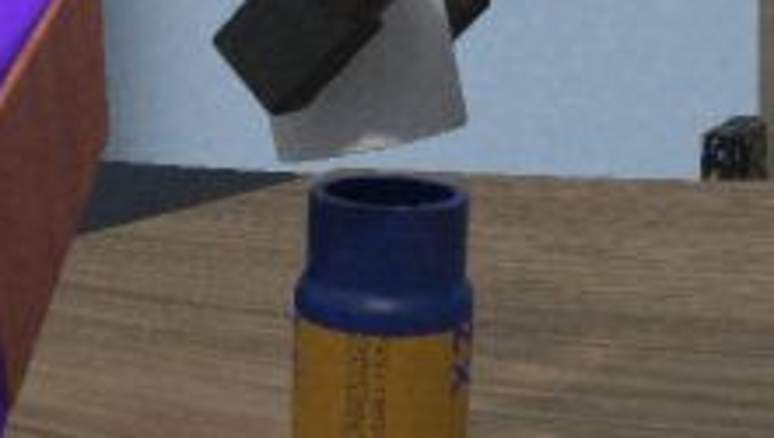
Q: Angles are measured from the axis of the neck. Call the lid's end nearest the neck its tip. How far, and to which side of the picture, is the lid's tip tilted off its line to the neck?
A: 14° to the right
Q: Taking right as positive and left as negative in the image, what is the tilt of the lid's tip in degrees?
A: 14°
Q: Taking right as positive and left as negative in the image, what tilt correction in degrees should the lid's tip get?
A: -14°
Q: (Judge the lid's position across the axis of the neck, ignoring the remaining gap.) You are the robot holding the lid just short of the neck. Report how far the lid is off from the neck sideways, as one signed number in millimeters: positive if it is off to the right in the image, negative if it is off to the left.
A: -2.8 mm
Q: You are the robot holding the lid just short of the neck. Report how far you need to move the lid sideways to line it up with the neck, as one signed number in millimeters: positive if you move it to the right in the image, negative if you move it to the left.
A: +2.8 mm
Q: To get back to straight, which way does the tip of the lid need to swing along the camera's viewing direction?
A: Away from the camera
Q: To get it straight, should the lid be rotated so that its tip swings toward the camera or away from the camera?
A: Away from the camera
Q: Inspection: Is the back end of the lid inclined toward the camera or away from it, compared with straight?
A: The back end is inclined 6° away from the camera.
